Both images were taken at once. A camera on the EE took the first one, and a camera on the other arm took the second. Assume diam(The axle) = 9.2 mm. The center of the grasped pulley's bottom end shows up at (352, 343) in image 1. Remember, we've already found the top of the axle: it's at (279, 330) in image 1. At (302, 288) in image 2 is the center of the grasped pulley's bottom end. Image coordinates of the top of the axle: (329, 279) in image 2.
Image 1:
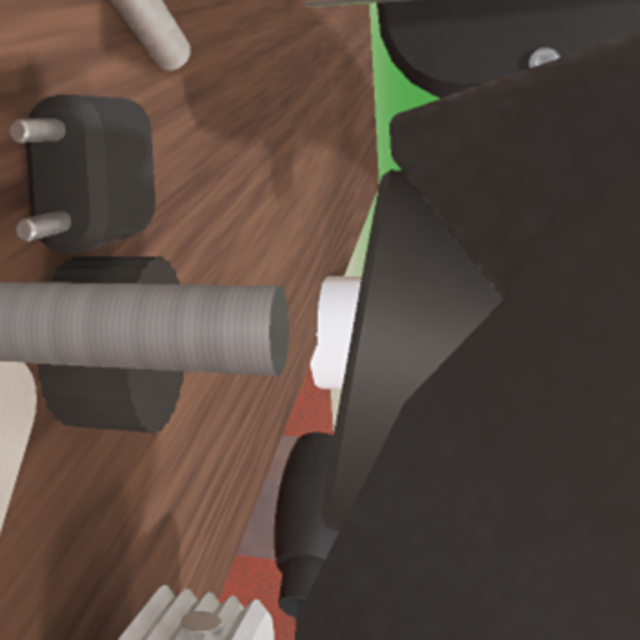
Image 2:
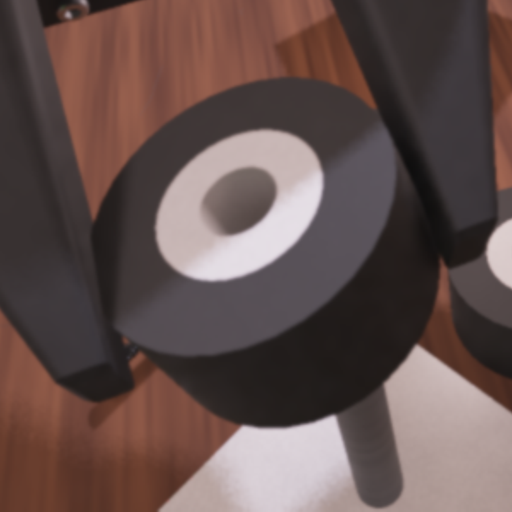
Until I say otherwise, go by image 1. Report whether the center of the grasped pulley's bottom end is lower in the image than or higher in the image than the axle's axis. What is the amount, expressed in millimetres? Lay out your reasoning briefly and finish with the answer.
Leading end at (352, 343), axle at (279, 330)
Gap along the axis ≈ 6.5 mm
Pushed straight on, it lands at (291, 341)
Its miss has a component of 9.9 px toward the bottom of the picture
Scale that way ≈ 9.54 px/mm
Offset = 9.9 / 9.54 = 1.0 mm
Answer: 1.0 mm lower
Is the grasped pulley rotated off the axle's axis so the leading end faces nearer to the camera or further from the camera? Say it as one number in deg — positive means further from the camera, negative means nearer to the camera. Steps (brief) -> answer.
If it were straight, the grasped pulley would be seen about 82° from end-on
It's seen about 89° from end-on
Its tail end leans 89 - 82 = 7° further from the camera, so its leading end points nearer to the camera
Answer: -7
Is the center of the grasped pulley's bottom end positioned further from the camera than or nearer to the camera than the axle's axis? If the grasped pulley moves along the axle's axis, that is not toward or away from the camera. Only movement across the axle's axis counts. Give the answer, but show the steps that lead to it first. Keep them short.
Image 1: leading end at (352, 343), axle at (279, 330)
Image 2: leading end at (302, 288), axle at (329, 279)
Let g be the gap along the axis, d the offset away from image 1's camera, and s the offset downward in image 1
s ≈ 1.0 mm
In image 1 it looks 7.6 mm out along the axis: 0.98 g + 0.21 d = 7.6
In image 2 it looks -0.2 mm out along the axis: 0.6 g - 0.72 d + 0.36 s = -0.2
Solving: g = 6.4 mm, d = 6.1 mm
Answer: Further
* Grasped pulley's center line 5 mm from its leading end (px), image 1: (400, 353)
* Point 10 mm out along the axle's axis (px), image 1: (380, 334)
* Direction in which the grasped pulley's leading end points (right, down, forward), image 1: [-0.94, -0.17, 0.29]
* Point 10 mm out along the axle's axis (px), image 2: (318, 235)
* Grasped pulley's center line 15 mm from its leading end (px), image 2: (257, 226)
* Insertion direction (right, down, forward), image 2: [0.09, 0.72, 0.68]
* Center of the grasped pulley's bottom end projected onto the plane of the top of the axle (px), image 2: (310, 316)
